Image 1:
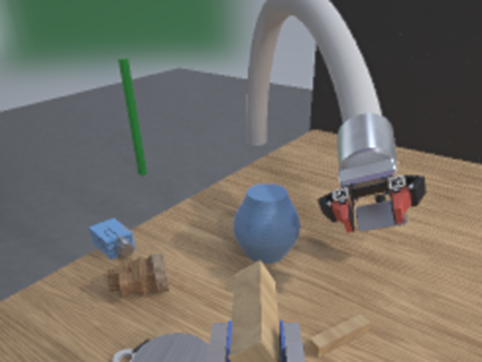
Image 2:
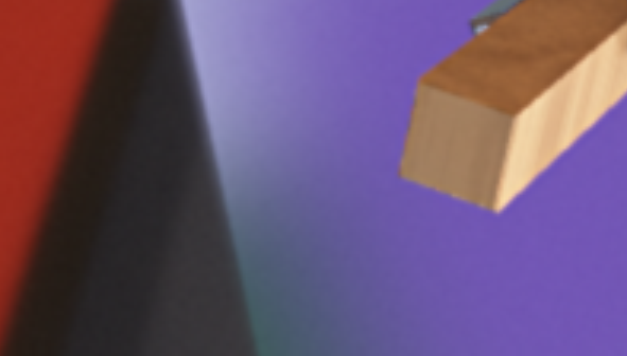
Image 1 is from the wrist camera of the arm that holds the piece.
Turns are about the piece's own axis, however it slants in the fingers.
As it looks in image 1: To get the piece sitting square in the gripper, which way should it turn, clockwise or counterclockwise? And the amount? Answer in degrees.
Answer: Clockwise, 32 degrees

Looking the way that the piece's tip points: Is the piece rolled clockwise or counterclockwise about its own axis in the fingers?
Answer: Counterclockwise

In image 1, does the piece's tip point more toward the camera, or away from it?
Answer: Away
